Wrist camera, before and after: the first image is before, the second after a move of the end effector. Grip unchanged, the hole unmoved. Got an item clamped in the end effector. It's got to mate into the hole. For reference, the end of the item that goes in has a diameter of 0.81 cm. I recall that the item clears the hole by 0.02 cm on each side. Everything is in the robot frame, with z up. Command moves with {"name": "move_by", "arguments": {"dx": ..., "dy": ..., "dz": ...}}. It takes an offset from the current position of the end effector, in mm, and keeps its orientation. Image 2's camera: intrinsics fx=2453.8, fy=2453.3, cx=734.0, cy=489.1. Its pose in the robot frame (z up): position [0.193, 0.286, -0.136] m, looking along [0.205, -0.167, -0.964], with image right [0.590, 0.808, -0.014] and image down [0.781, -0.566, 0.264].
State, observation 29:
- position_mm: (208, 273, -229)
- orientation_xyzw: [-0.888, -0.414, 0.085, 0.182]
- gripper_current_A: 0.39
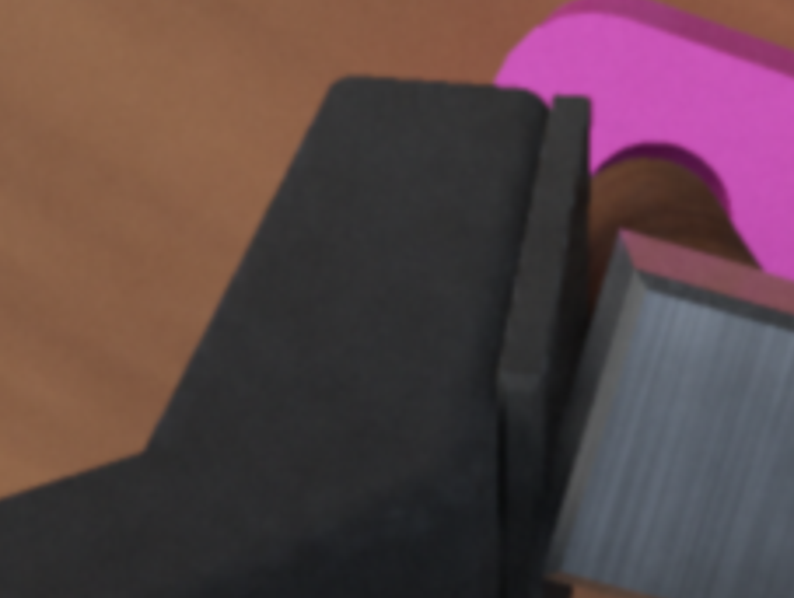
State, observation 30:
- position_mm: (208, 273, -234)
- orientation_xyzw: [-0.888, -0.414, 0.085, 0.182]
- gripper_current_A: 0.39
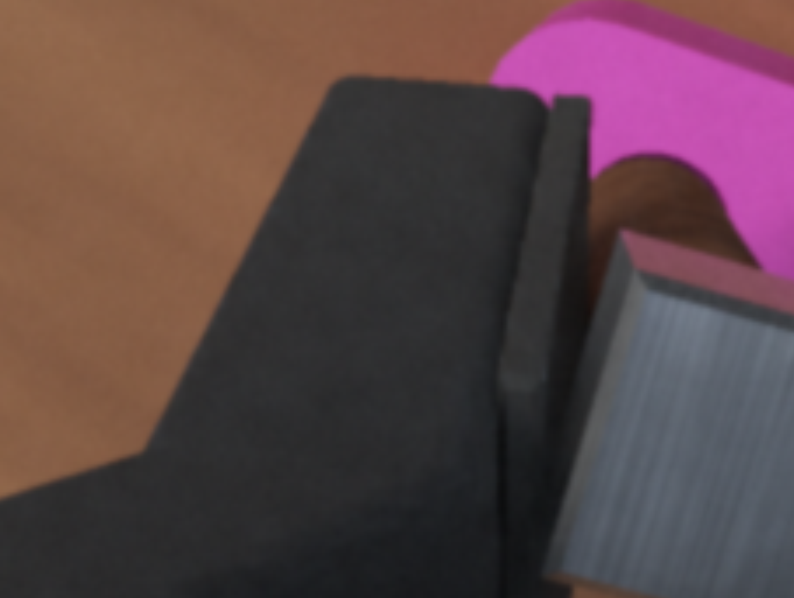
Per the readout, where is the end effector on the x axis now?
208 mm

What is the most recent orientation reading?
[-0.888, -0.414, 0.085, 0.182]

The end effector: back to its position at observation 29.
{"name": "move_by", "arguments": {"dx": 0, "dy": 0, "dz": 5}}
